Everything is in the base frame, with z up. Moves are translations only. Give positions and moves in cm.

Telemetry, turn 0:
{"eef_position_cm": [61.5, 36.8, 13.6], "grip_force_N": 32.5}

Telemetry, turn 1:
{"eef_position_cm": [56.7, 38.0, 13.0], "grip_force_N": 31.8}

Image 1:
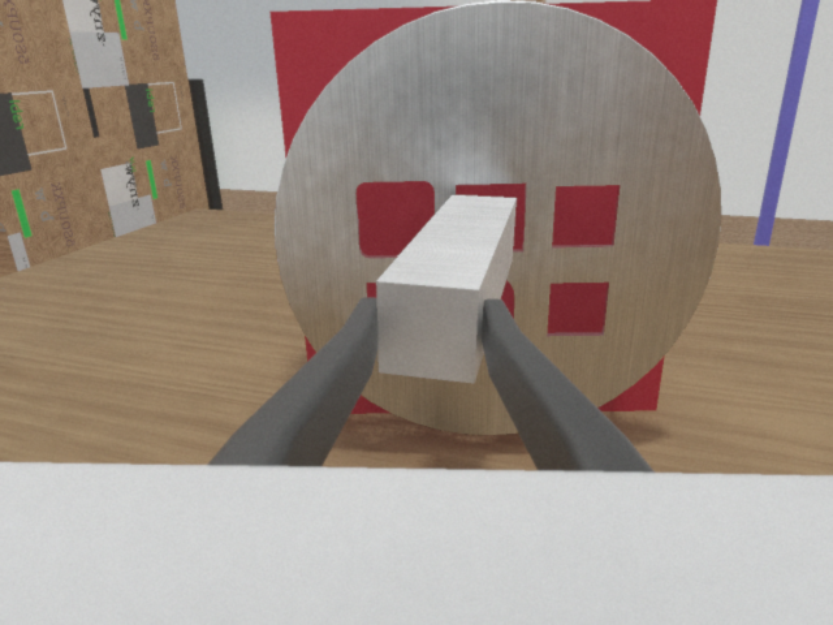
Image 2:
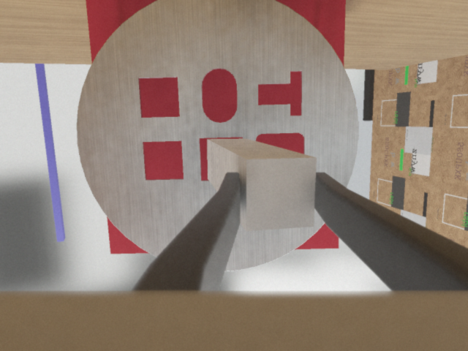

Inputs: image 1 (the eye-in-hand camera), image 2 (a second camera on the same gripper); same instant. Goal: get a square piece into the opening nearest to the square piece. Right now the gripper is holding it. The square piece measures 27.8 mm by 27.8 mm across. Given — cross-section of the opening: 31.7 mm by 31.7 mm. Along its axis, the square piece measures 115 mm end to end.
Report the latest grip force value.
31.8 N
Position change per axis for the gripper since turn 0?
[-4.8, 1.2, -0.6]
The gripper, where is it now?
[56.7, 38.0, 13.0]
